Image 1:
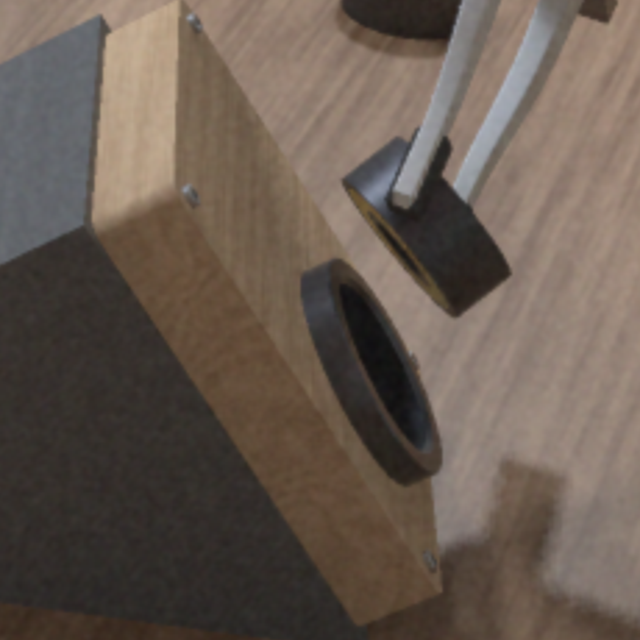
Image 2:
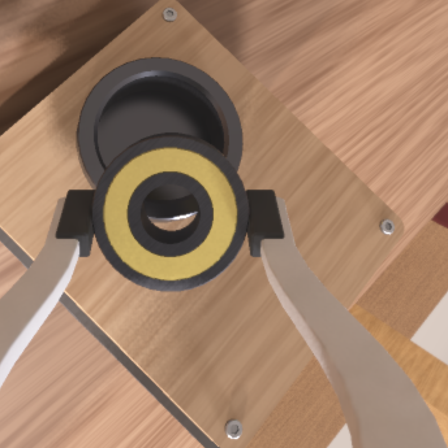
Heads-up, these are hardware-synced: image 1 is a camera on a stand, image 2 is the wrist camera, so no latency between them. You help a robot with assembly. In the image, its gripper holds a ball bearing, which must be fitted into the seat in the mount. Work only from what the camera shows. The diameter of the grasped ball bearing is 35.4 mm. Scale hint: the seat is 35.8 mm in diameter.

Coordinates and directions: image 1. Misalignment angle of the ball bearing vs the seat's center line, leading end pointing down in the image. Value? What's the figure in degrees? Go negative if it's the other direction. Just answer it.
13

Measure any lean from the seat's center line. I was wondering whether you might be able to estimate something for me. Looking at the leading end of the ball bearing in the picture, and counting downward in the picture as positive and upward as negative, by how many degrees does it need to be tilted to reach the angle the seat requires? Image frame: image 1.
-13°

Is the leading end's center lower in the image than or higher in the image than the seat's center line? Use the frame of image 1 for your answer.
Higher

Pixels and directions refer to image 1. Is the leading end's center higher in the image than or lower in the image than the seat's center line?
Higher

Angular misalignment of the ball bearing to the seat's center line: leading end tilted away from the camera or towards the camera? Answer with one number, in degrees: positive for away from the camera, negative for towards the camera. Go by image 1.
-18

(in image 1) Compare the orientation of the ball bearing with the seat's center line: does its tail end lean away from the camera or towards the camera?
Away

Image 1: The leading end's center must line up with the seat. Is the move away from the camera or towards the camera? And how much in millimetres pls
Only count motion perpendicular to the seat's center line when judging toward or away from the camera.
Towards, 6 mm
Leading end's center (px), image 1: x=398, y=248
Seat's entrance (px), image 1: x=386, y=364
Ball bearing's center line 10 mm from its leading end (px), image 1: x=437, y=217
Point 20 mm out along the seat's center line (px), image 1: x=478, y=323
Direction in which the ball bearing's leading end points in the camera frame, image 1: [-0.79, 0.62, 0.01]
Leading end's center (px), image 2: x=171, y=203
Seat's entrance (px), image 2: x=163, y=135
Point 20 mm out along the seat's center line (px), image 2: x=178, y=114
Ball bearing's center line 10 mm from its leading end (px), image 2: x=170, y=211
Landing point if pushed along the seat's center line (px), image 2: x=163, y=209
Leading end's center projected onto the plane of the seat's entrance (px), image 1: x=349, y=271

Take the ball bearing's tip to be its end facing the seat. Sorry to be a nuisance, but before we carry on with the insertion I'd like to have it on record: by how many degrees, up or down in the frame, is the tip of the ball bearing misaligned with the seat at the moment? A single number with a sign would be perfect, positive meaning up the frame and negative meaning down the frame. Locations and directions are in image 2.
+18°
